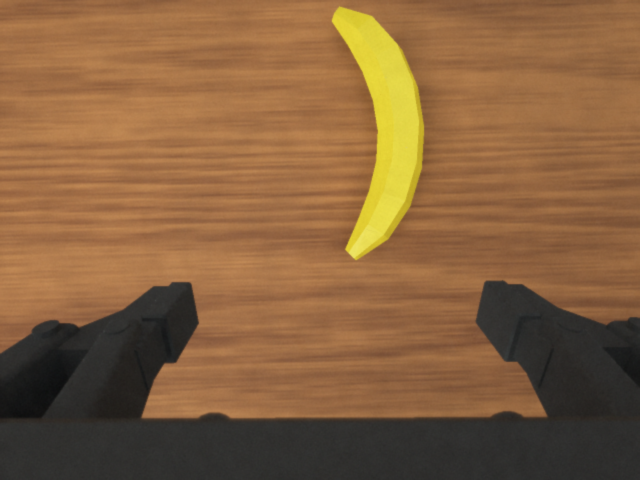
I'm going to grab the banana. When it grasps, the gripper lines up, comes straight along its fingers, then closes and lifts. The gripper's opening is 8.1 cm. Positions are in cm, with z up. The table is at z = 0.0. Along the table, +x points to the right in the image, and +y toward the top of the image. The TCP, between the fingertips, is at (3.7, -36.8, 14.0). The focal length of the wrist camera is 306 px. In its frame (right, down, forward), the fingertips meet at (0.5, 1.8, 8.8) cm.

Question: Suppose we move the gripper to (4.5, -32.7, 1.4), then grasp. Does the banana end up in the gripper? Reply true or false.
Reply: false

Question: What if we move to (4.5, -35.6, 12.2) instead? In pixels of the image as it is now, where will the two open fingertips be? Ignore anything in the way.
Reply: (240, 255) and (477, 253)

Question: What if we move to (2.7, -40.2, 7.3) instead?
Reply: (231, 337) and (390, 336)
